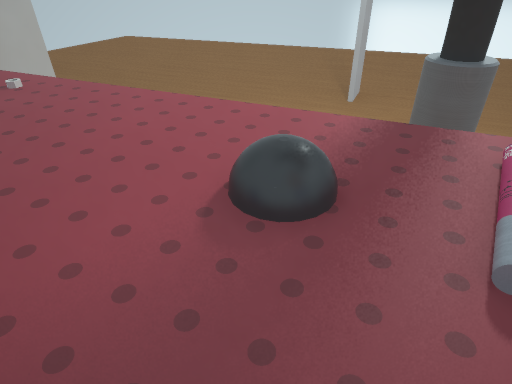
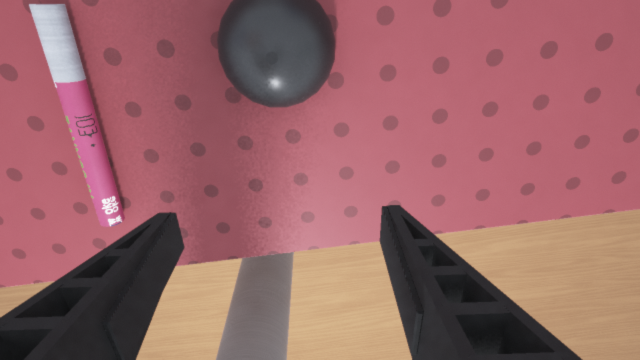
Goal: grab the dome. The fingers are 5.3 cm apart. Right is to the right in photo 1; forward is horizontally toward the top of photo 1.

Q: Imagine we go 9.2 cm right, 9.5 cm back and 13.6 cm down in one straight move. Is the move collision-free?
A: Yes.
